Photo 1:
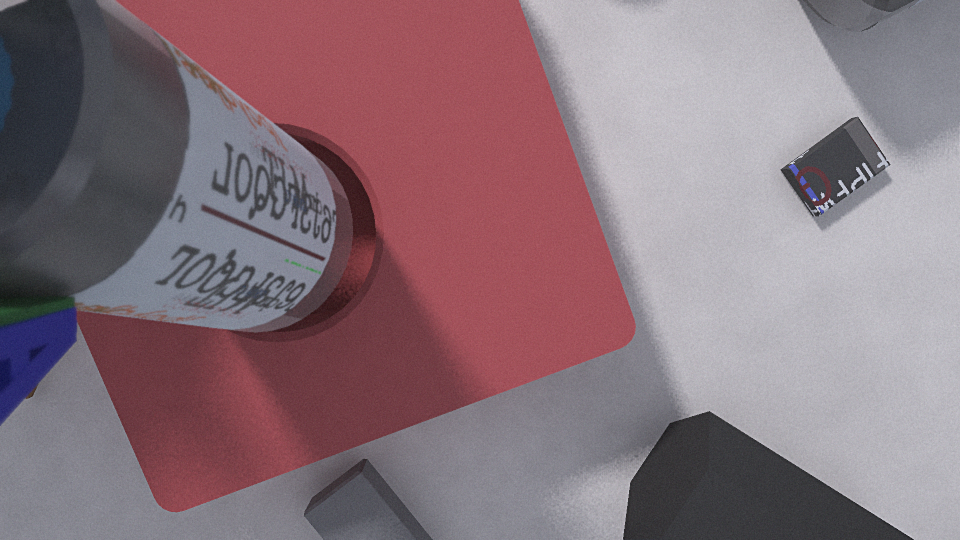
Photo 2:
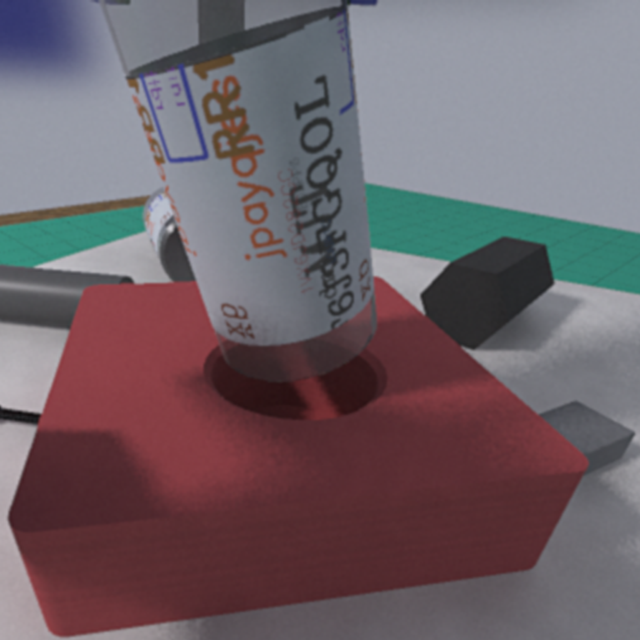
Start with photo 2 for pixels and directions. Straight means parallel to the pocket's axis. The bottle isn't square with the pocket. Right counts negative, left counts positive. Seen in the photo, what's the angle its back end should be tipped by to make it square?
-14.3°

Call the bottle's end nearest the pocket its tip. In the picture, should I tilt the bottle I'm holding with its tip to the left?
Yes

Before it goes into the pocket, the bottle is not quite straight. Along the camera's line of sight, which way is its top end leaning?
Toward the camera
